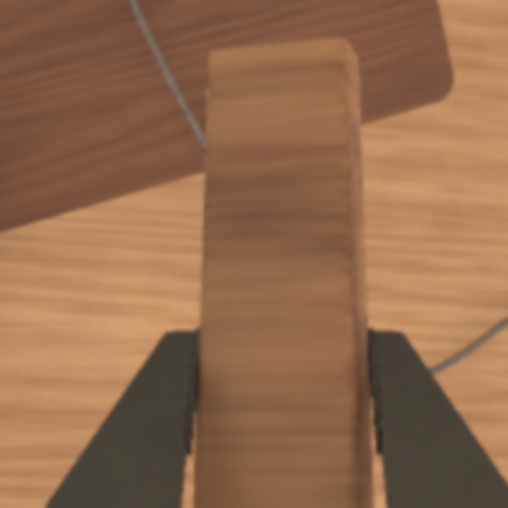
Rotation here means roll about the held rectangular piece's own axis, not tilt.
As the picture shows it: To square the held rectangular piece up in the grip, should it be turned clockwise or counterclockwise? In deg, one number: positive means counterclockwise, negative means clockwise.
-16
